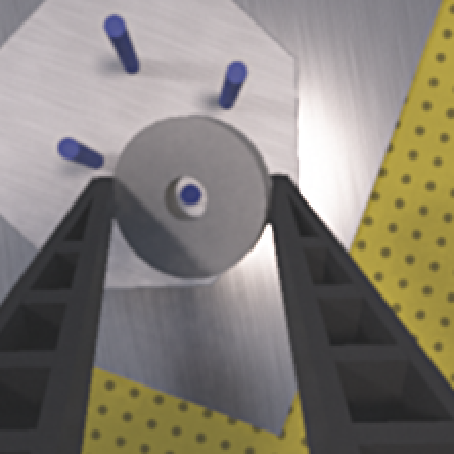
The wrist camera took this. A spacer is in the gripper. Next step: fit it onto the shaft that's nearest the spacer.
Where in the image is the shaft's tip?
(191, 194)
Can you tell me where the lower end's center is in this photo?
(195, 194)
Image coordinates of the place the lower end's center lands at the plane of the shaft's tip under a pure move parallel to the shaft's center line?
(194, 197)
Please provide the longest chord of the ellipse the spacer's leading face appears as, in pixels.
158
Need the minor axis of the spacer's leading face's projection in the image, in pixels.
146
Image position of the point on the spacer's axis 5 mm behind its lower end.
(187, 198)
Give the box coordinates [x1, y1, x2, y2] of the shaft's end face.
[179, 183, 202, 205]
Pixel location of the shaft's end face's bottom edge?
(191, 205)
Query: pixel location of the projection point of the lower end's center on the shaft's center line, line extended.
(191, 190)
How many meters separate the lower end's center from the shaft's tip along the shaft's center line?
Hard to tell when looking along the axis: probably 0.047 to 0.069 m. A side view would help.
